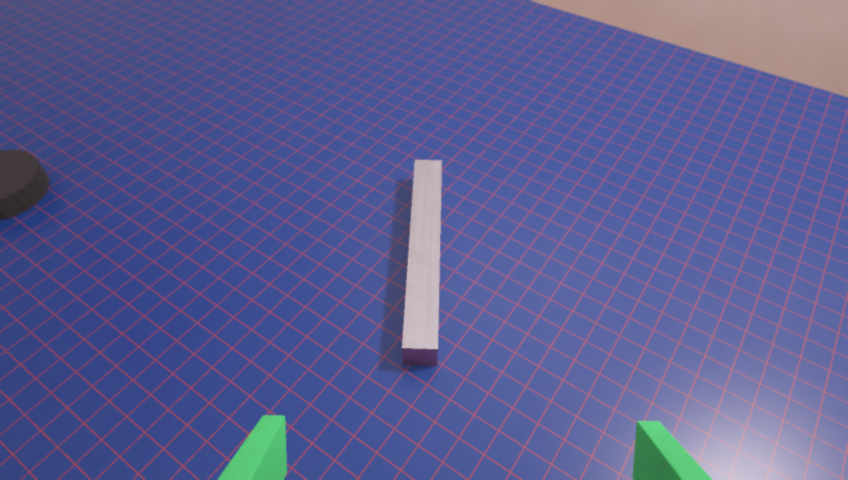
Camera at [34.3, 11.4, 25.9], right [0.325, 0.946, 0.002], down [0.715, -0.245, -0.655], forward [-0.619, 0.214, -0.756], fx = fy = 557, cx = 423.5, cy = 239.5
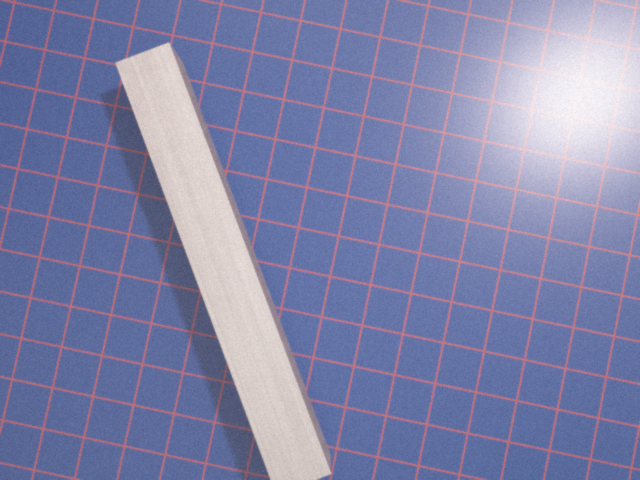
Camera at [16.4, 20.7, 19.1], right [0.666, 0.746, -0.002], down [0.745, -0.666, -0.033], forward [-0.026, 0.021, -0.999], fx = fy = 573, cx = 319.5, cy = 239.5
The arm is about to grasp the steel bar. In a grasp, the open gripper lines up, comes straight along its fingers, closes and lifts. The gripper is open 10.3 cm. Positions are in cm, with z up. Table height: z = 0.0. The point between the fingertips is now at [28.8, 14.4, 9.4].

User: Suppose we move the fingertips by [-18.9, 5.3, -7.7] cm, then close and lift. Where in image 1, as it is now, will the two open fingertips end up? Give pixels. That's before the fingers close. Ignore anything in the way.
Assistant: [341, 181] and [504, 182]

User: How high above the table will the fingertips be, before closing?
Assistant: 1.8 cm

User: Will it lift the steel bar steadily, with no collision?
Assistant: Yes.

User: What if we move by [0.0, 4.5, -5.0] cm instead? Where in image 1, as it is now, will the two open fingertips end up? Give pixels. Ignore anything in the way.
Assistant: [428, 455] and [699, 459]

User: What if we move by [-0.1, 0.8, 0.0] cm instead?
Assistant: [311, 434] and [655, 439]
